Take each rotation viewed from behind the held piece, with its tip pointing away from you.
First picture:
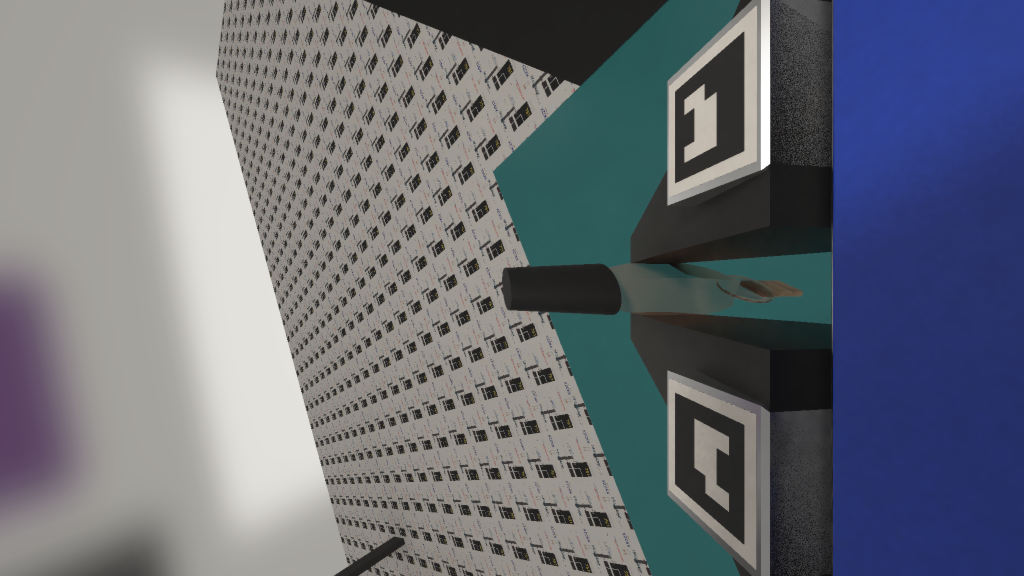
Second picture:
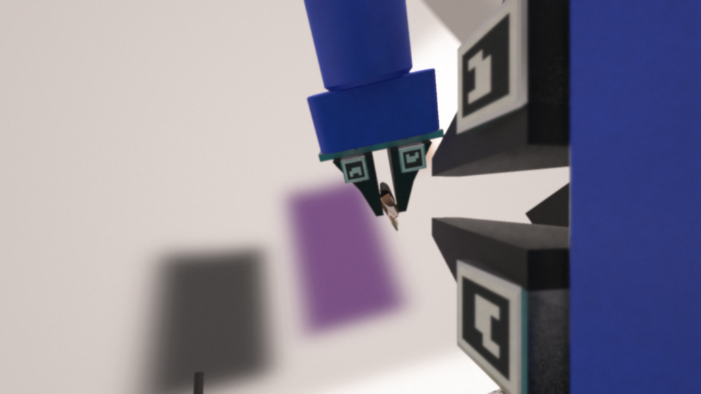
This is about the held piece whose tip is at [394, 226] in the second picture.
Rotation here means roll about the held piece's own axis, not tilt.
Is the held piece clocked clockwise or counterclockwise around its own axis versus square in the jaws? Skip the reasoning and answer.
Clockwise

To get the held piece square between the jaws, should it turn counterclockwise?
Yes
